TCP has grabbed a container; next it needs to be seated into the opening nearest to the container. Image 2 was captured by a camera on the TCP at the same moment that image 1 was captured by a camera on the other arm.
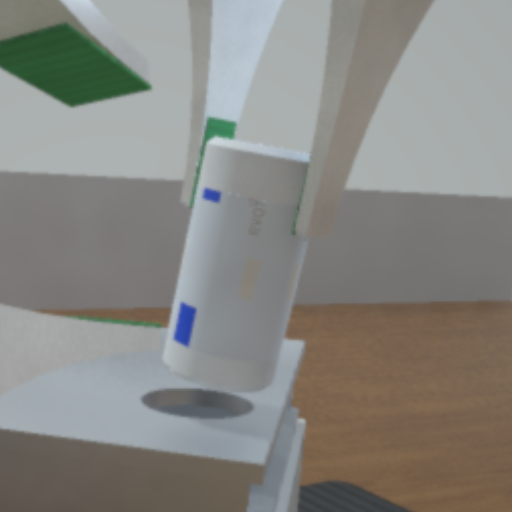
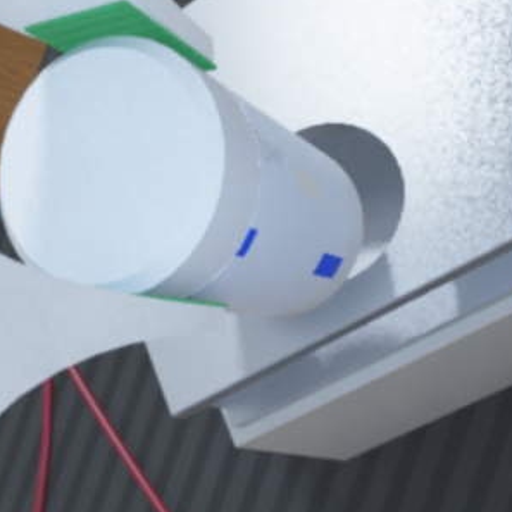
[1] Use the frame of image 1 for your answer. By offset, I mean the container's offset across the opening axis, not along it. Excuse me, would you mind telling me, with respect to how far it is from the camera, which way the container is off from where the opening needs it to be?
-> Too near the camera
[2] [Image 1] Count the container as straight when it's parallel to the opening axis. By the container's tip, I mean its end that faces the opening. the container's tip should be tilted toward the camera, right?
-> yes
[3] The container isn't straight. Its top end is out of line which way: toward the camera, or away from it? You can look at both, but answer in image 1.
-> toward
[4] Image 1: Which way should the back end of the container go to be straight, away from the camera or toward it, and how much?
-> Away from the camera, 4 degrees.
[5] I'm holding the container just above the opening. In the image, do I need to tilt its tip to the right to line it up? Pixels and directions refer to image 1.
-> Yes
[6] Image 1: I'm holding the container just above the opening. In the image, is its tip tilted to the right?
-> No
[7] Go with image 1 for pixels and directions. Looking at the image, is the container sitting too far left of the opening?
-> No
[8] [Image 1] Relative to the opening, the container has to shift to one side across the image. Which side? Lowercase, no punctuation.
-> left
